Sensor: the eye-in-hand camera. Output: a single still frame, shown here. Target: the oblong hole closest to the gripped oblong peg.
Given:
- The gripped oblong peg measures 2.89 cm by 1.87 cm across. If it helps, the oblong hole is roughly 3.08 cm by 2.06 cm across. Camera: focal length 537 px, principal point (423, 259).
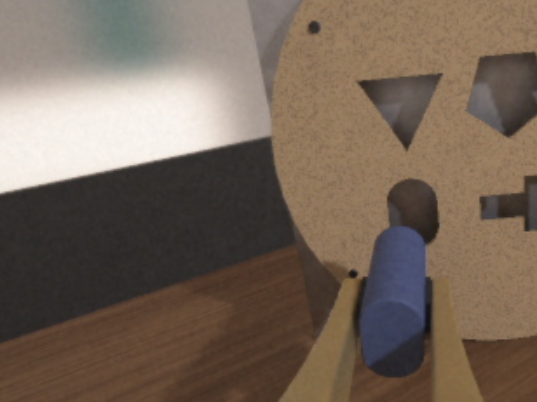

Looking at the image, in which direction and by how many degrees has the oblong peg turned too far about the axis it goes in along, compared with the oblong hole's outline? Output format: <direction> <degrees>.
clockwise 5
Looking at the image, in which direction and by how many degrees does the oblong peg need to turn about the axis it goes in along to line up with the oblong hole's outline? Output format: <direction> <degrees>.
counterclockwise 5
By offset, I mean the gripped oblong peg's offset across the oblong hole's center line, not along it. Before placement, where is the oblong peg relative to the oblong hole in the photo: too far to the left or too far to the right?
It's too far to the left.
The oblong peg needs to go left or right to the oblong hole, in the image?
Right
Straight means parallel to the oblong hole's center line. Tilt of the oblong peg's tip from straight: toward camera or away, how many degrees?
Toward, 5°
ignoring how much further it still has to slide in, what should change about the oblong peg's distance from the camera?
make it closer
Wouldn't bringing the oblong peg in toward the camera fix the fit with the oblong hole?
Yes
